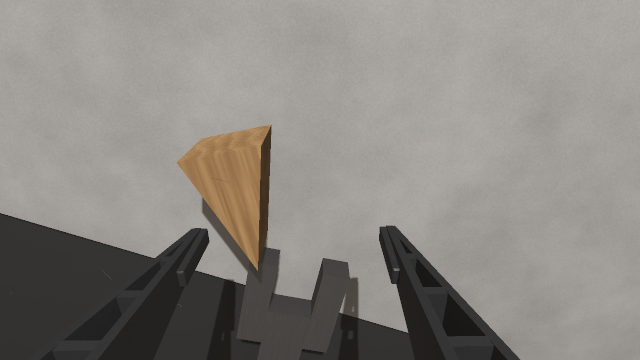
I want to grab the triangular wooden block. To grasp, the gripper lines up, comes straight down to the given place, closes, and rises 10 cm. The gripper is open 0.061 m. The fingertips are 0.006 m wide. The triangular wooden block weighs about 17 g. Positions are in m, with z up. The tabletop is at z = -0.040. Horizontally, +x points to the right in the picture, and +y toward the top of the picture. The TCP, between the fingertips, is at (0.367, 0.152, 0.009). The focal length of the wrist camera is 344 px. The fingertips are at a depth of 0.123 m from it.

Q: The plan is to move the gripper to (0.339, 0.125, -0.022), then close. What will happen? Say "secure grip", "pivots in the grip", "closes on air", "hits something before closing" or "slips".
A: secure grip
